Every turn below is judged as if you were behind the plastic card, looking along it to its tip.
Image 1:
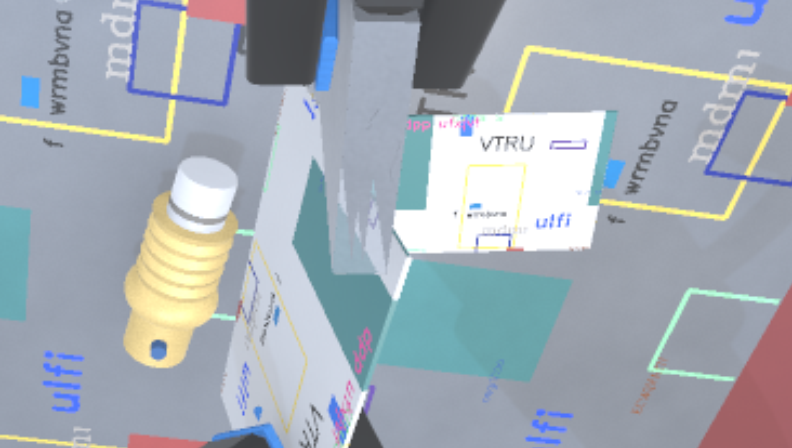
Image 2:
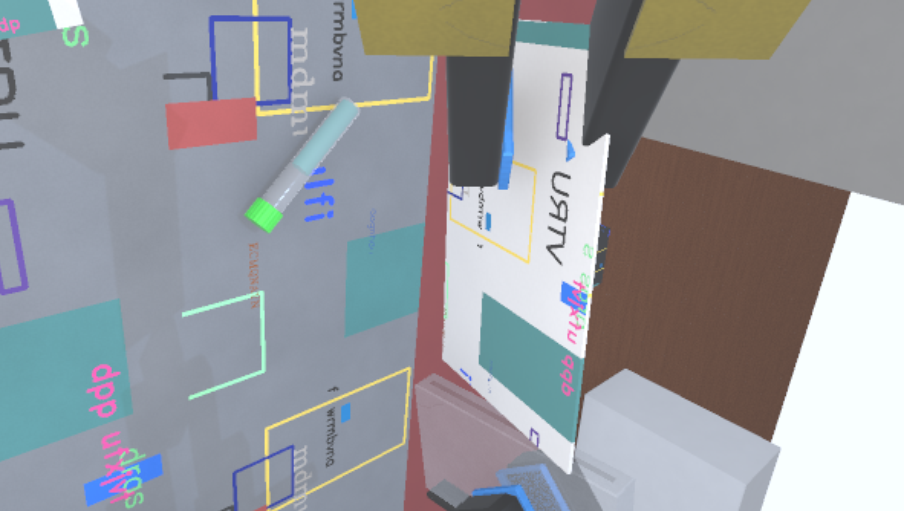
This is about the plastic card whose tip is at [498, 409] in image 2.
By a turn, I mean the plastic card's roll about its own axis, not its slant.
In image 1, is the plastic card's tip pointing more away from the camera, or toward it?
toward
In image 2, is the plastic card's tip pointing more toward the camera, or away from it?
away
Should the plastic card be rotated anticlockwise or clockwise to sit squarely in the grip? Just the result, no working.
clockwise
